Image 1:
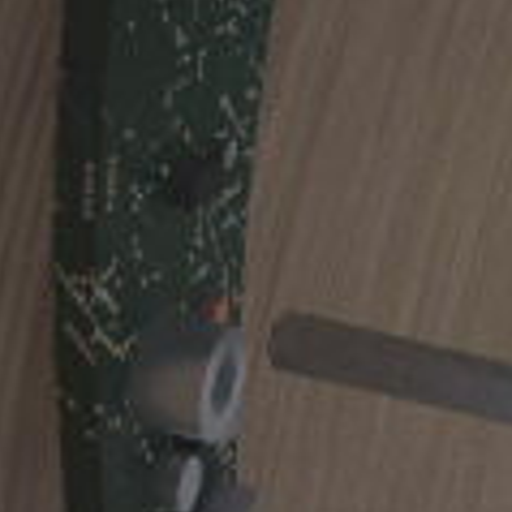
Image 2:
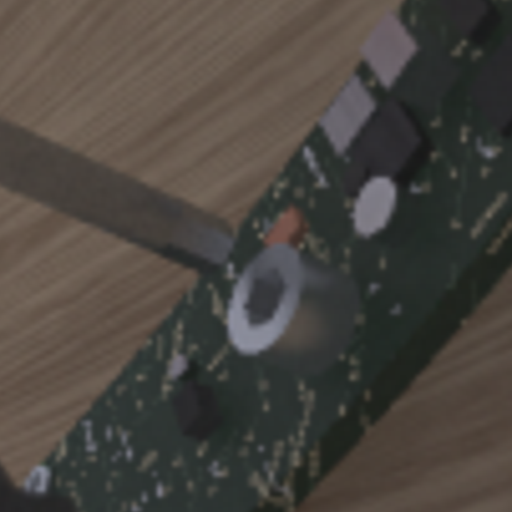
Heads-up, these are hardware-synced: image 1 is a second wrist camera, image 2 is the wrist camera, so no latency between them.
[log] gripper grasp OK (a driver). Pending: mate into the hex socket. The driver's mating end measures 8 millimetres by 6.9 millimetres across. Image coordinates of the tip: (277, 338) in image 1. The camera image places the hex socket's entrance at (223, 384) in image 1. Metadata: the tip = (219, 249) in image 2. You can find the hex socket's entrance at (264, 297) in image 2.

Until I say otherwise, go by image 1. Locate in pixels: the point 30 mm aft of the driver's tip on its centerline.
(485, 388)
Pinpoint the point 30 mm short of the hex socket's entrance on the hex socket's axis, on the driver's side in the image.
(439, 436)
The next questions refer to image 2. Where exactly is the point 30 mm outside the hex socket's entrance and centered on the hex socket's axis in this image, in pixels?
(83, 219)
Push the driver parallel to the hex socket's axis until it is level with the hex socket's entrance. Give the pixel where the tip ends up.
(235, 256)
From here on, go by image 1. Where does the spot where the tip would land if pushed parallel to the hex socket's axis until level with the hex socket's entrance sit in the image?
(257, 333)
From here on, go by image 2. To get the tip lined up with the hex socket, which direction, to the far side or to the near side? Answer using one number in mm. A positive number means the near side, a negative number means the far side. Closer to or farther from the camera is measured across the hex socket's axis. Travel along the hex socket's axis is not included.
10.5
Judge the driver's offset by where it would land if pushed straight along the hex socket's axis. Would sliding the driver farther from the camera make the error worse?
Yes
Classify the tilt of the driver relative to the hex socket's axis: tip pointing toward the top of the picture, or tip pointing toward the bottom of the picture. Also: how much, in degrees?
0.0°
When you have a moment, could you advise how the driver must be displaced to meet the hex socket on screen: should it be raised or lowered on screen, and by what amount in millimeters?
Lowered, 3.4 mm
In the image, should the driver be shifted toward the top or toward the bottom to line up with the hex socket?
Toward the bottom
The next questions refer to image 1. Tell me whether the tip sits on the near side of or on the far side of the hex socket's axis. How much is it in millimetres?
far side, 8.3 mm
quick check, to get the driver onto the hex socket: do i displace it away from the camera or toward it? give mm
toward the camera, 8.3 mm
